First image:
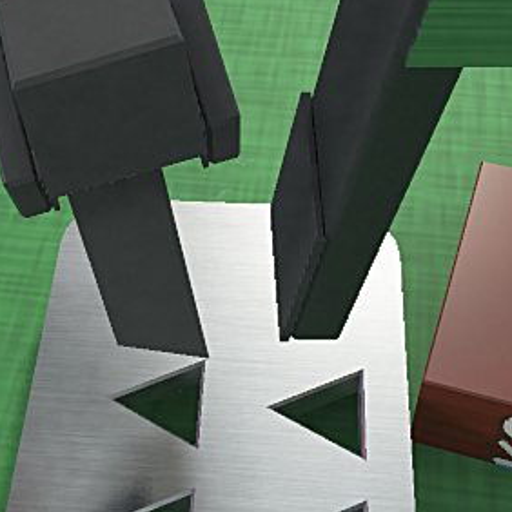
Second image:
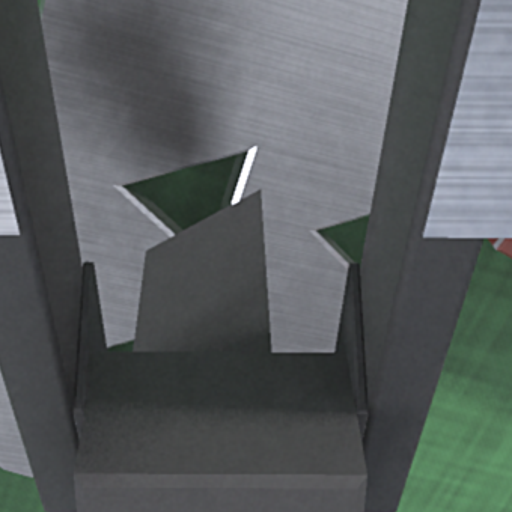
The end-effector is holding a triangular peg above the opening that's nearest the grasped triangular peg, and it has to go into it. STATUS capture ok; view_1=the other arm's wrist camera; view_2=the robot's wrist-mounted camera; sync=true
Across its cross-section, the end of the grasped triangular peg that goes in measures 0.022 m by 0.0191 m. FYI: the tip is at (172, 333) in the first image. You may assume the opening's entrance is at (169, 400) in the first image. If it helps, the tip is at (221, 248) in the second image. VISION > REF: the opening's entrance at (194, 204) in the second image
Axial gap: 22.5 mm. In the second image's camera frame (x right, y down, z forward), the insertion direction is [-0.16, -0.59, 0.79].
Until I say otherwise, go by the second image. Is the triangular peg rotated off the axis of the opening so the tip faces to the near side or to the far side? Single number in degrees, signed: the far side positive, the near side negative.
5
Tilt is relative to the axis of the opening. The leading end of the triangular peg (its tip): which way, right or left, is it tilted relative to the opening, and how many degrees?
Right, 8°
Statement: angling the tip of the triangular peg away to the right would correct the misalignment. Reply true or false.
false
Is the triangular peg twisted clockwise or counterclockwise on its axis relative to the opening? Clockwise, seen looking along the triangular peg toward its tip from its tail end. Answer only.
counterclockwise
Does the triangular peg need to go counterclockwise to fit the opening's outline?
No
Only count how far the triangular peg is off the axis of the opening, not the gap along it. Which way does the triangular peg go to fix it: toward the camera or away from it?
Away from the camera, 1.6 mm.
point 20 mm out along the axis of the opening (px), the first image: (168, 348)
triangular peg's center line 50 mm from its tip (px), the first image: (127, 173)
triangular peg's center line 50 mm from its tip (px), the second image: (220, 404)
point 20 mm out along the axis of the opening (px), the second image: (210, 253)
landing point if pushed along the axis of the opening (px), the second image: (202, 193)
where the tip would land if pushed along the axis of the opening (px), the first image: (174, 393)
